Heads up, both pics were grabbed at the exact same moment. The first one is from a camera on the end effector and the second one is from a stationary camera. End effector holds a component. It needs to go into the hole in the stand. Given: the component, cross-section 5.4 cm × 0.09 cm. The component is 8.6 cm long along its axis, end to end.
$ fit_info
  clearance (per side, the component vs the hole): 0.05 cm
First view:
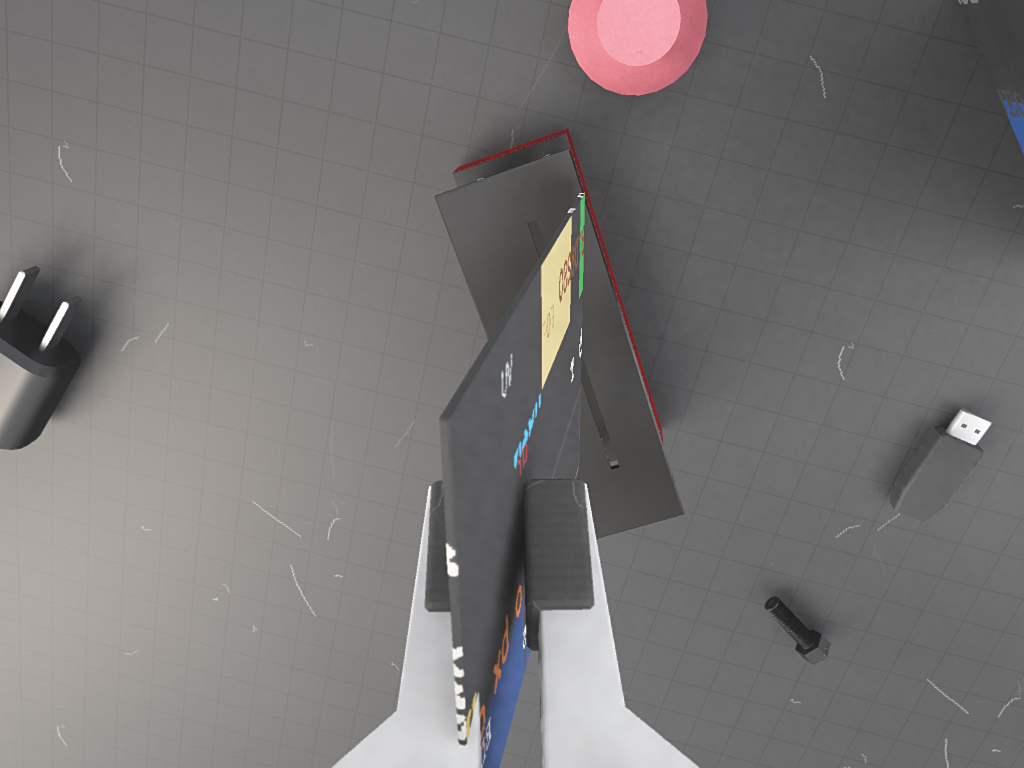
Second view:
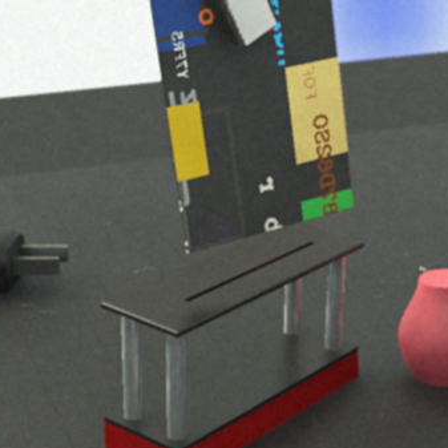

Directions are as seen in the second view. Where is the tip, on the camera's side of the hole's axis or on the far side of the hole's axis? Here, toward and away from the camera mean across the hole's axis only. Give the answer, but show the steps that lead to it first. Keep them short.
The second view: tip at [273, 229], hole at [253, 269]
The first view: tip at [579, 339], hole at [575, 351]
Let g be the gap along the axis, d the offset away from the second view's camera, and s the offset to the right in the second view
s ≈ 5.3 mm
In the second view it looks 11.4 mm out along the axis: 0.92 g + 0.4 d = 11.4
In the first view it looks 0.9 mm across the axis (right is positive): -0.77 d + 0.63 s = 0.9
Solving: g = 11.0 mm, d = 3.2 mm
Answer: far side

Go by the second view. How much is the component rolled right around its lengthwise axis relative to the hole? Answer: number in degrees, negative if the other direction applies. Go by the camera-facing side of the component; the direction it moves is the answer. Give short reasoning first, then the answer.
Across its tip, its midline runs from [192, 252] to [348, 208]
Matched to the hole, that would run from [212, 256] to [328, 204]
So it's rolled about 19° left
Answer: -19

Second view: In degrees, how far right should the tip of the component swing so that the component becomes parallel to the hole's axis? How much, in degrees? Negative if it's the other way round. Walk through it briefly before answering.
Tip at [273, 229]
50 mm back along its center line: [250, 48]
If it were straight, that would be at [278, 51]
The difference has a component of 27.8 px left
At about 3.82 px/mm, that's 27.8 / 3.82 = 7.3 mm
Its rear end leans asin(7.3 / 50) = 8° that way, so its tip points right
Answer: -8

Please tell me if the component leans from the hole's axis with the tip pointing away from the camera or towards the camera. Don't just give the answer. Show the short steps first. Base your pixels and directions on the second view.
If it were straight, the component would be seen about 68° from end-on
It's seen about 75° from end-on
Its rear end leans 75 - 68 = 7° away from the camera, so its tip points towards the camera
Answer: towards

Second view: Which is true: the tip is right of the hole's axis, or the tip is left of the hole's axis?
right

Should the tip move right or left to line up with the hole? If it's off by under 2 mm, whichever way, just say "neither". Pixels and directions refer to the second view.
left
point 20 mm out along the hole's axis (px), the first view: [579, 388]
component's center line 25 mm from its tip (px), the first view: [558, 397]
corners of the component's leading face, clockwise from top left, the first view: [579, 200], [584, 201], [579, 459], [574, 459]
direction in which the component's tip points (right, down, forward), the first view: [0.20, -0.41, 0.89]
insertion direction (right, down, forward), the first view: [0.04, -0.36, 0.93]
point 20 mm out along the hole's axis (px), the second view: [254, 202]
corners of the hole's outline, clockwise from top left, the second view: [185, 299], [309, 242], [314, 243], [190, 301]
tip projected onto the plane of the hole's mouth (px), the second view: [272, 265]
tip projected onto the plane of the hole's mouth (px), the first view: [577, 322]

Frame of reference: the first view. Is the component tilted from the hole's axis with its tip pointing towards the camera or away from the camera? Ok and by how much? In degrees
2° towards

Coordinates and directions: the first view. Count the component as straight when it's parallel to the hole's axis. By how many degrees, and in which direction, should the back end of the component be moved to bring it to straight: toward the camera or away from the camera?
2°, toward the camera
